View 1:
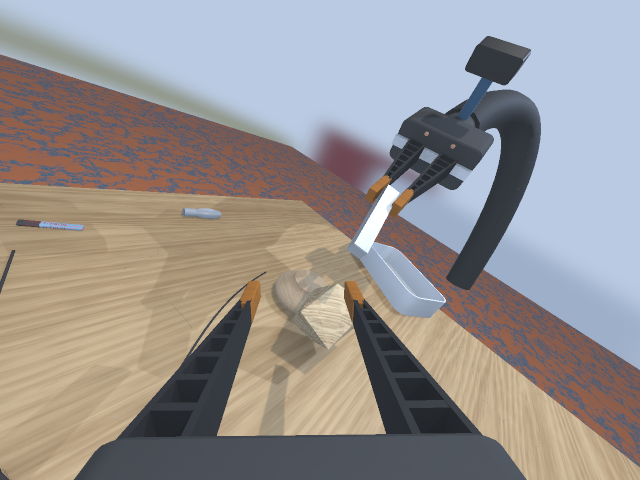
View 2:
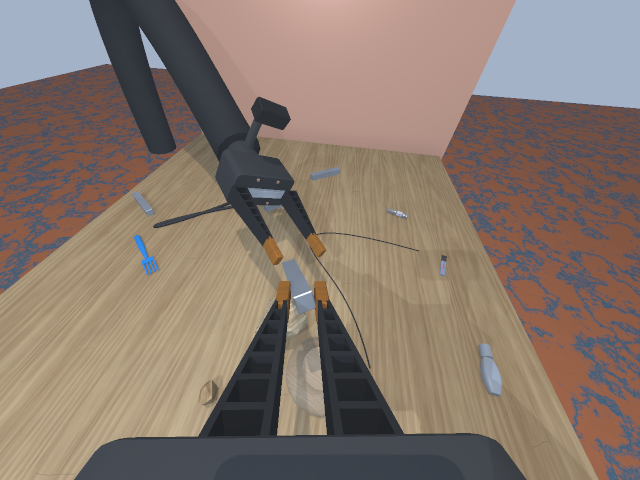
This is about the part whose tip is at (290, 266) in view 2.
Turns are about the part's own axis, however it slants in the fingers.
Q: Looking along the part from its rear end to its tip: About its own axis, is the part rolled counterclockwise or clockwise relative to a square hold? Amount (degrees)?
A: counterclockwise, 18°
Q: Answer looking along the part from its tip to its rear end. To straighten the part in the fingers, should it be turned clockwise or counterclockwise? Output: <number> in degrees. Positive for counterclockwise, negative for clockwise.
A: 18
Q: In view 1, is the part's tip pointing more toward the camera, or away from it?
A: toward
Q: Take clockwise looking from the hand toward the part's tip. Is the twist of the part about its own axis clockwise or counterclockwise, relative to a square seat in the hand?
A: counterclockwise
